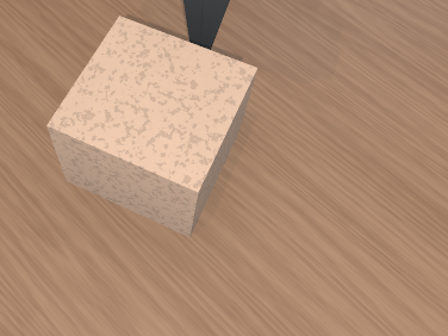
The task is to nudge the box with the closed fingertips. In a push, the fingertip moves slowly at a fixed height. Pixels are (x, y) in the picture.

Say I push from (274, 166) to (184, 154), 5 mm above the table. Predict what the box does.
It slides along with almost no turn.
